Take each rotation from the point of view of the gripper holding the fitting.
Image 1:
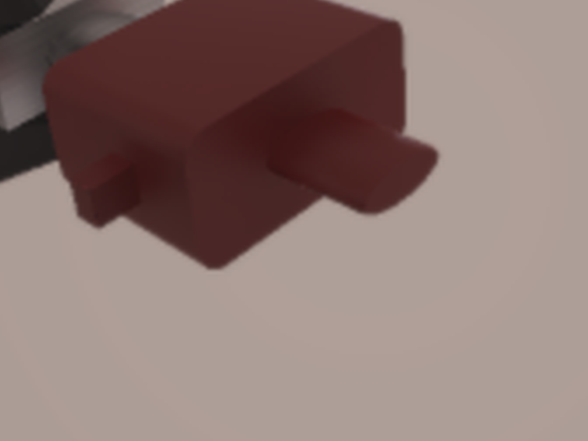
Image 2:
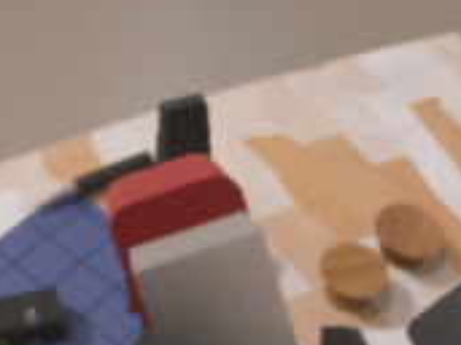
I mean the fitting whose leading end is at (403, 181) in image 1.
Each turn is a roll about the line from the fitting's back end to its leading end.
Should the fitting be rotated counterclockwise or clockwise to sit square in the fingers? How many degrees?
17° clockwise
